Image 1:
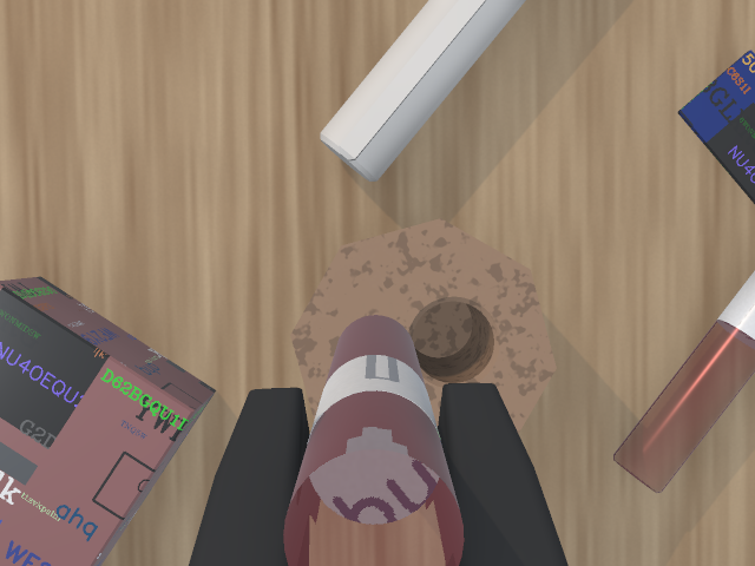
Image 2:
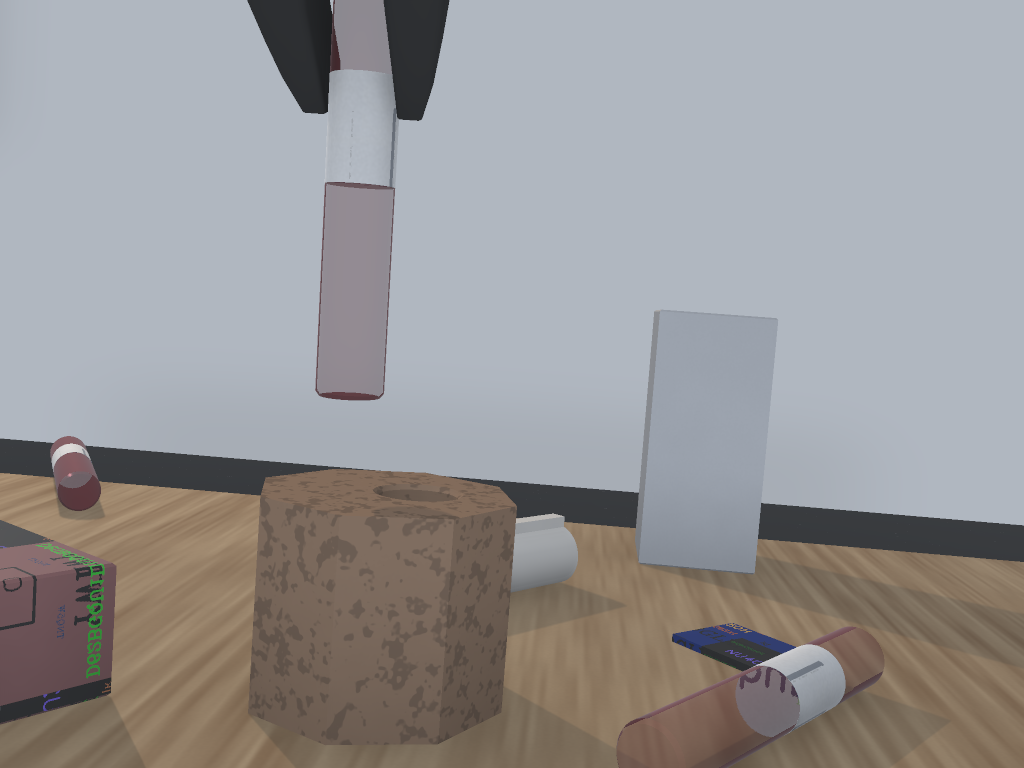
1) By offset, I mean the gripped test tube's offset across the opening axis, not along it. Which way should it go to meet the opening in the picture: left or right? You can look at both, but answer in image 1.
Right

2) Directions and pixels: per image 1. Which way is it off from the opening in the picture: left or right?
Left

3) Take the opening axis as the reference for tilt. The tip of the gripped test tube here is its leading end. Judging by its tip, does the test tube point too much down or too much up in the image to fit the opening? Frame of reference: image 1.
up
